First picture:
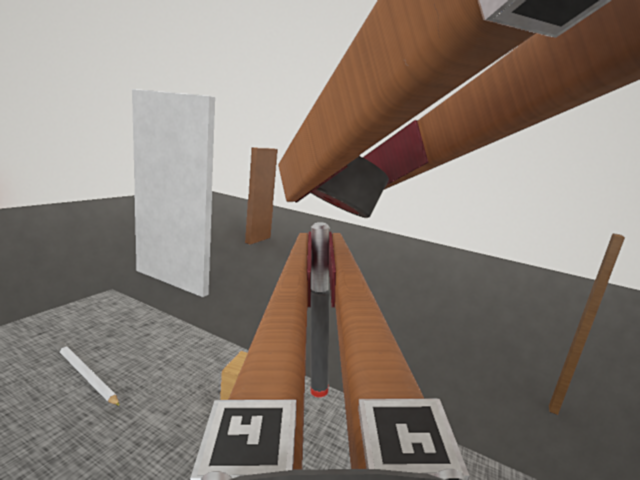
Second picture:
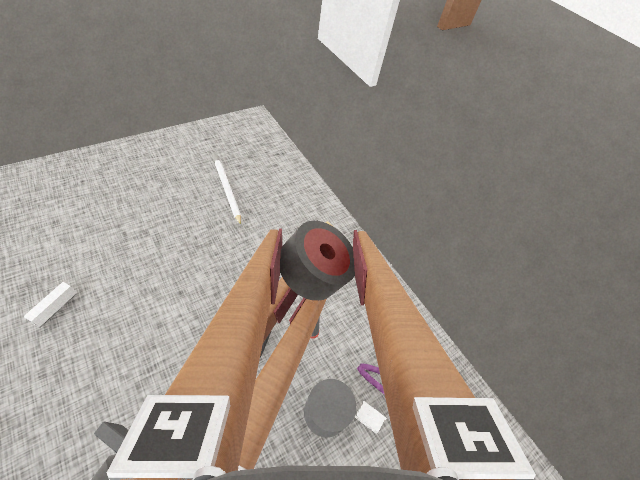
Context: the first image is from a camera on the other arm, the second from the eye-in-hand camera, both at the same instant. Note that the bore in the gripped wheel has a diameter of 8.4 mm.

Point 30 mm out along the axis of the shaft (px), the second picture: [316, 222]

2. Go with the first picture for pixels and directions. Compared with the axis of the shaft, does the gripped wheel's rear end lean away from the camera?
Yes

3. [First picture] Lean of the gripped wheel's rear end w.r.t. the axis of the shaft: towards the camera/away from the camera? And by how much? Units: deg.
17° away
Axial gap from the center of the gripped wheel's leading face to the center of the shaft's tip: 1.33 cm
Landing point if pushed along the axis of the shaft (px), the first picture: [331, 232]
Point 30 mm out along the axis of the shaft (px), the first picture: [320, 156]
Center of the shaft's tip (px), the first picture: [320, 223]
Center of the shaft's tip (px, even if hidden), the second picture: [315, 260]

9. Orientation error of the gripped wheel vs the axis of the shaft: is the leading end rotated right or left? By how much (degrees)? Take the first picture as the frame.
26° left

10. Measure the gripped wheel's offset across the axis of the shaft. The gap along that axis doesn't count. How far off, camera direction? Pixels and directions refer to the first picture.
14.7 mm too close to the camera.
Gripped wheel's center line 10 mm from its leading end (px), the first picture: [343, 178]
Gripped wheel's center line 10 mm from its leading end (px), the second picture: [319, 259]
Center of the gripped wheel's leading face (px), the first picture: [332, 201]
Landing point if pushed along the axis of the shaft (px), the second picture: [307, 284]
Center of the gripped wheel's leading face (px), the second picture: [308, 269]
